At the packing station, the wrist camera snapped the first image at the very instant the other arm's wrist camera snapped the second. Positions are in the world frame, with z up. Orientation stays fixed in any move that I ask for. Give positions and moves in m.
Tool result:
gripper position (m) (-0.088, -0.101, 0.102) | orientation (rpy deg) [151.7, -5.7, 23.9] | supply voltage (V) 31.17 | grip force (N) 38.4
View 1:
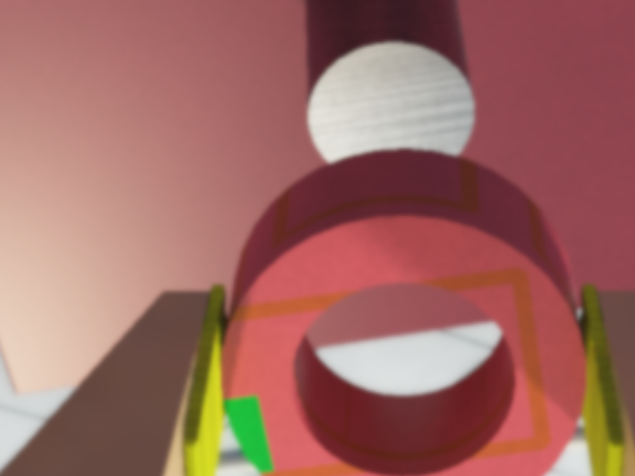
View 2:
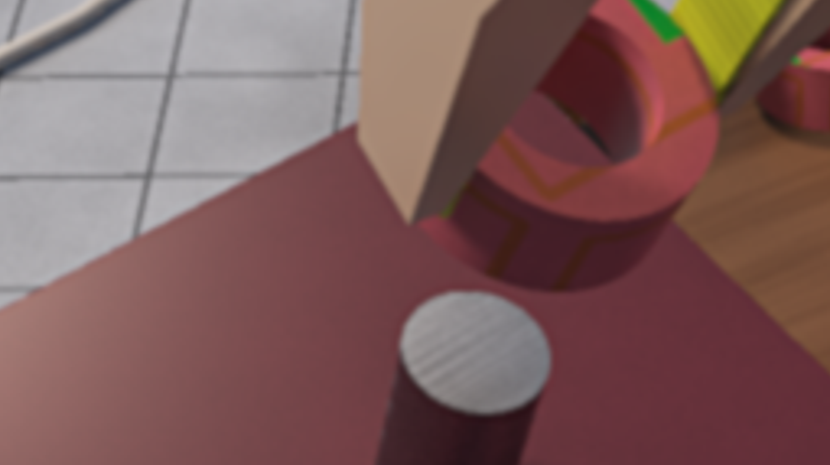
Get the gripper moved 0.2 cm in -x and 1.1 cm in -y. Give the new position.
(-0.090, -0.112, 0.102)
